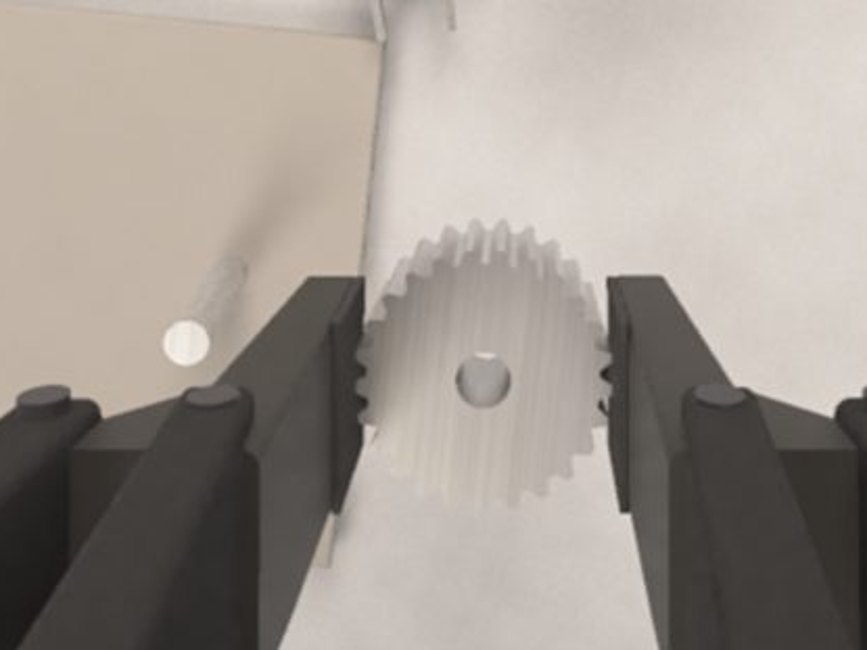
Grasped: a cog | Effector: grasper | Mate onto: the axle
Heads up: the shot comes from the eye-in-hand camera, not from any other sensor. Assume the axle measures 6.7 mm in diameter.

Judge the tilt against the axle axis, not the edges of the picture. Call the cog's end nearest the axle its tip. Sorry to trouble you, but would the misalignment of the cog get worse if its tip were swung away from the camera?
Yes
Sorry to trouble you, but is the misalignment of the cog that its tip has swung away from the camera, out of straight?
Yes
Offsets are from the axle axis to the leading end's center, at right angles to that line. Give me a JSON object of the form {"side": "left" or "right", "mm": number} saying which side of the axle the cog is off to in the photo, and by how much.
{"side": "right", "mm": 43}
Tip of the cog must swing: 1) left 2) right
1
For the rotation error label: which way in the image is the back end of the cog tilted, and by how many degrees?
Left, 4°
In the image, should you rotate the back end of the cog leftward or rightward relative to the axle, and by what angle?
Rightward, 4°
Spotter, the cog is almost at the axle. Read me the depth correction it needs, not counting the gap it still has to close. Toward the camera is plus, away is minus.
-17 mm
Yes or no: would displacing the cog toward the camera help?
No
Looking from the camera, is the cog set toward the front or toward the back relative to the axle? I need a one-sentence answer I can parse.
It is set toward the front.
